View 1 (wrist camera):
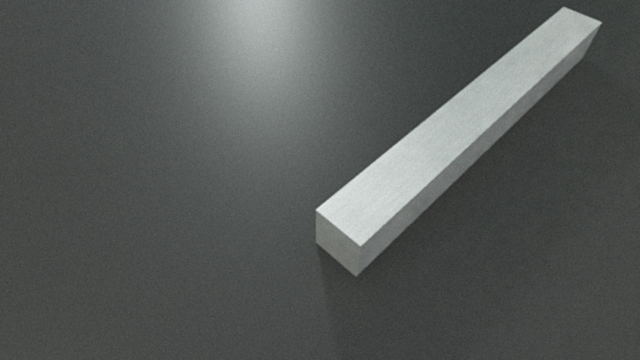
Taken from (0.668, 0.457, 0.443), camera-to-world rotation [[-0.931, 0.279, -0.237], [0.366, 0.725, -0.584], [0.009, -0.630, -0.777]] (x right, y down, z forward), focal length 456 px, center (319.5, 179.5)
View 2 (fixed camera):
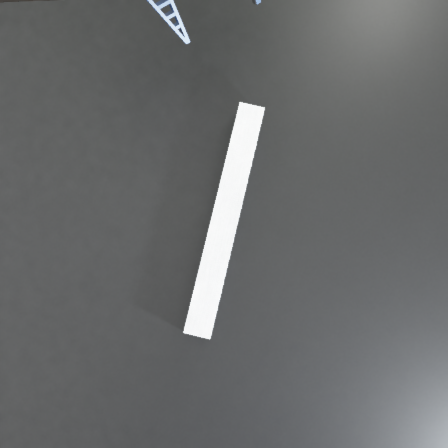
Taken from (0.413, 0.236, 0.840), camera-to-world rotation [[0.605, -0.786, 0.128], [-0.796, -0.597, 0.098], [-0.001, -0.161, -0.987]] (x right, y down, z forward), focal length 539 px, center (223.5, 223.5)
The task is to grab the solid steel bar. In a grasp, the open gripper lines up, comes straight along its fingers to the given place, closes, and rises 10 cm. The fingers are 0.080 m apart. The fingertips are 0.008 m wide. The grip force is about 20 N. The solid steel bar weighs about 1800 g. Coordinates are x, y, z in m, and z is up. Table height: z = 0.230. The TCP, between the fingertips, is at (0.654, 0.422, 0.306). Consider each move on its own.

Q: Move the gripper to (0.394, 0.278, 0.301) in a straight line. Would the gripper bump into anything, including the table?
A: No

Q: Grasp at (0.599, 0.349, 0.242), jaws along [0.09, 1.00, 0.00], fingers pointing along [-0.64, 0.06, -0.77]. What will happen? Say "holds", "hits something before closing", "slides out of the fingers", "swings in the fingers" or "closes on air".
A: swings in the fingers

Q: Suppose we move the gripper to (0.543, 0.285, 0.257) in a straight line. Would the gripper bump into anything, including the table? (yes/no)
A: yes

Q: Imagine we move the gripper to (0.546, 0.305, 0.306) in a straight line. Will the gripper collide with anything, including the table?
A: No.
